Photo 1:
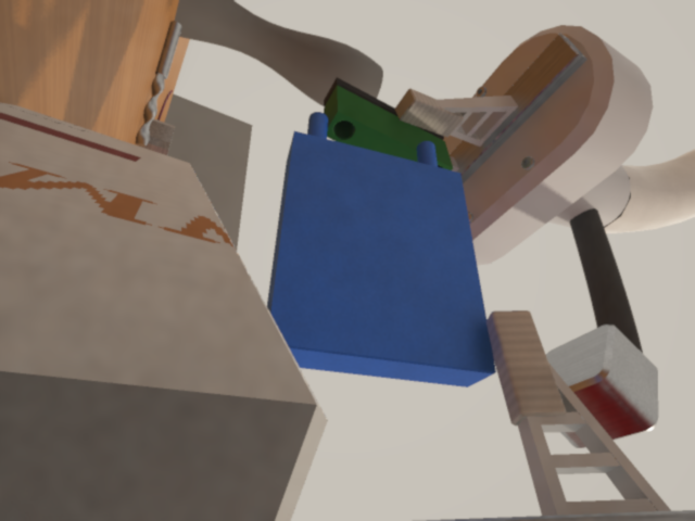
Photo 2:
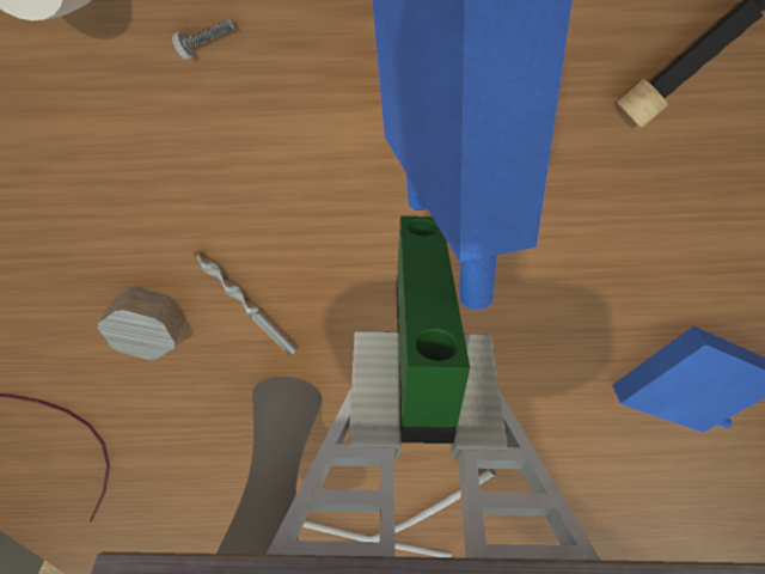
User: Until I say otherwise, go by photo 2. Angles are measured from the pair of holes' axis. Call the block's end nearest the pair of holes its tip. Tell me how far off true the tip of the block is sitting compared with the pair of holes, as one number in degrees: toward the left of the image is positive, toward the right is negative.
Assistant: -7°

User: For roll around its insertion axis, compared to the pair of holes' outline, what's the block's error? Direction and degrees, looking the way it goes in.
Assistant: Counterclockwise 12°

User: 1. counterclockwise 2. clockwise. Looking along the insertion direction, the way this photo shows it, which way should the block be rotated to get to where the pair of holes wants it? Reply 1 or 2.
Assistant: 2

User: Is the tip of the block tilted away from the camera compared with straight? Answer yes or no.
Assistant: yes

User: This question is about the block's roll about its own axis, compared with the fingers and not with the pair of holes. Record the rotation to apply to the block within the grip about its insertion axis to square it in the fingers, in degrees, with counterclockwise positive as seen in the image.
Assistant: +16°

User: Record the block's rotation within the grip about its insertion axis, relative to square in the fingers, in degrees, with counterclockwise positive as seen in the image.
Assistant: -16°

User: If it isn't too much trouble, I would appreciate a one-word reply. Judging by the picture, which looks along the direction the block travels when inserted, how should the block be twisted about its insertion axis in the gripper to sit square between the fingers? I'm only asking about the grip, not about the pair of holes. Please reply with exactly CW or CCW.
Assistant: CCW

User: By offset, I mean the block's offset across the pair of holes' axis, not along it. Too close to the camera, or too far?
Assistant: Too far.

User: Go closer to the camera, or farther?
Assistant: Closer.

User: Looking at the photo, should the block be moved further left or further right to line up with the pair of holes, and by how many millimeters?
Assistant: Further left, 3 mm

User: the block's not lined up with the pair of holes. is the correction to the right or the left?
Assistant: to the left
